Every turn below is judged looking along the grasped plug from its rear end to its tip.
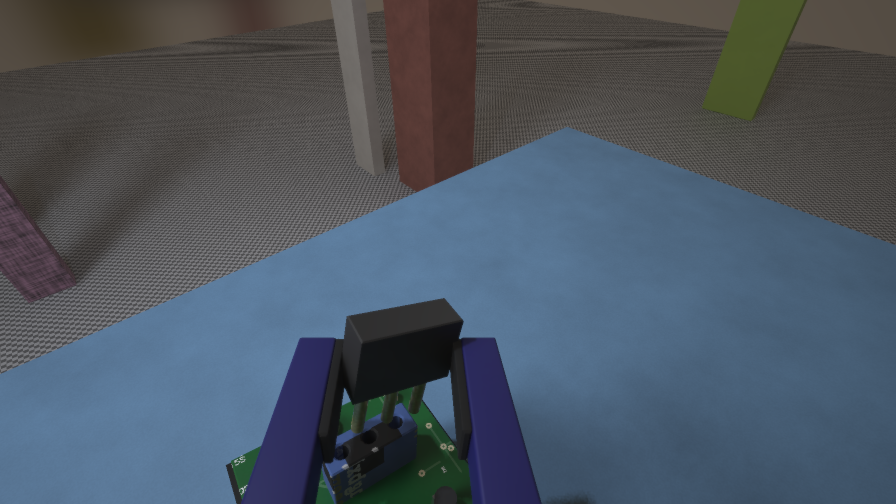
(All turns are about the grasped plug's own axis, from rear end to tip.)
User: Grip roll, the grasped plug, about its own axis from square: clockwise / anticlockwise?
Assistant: Anticlockwise
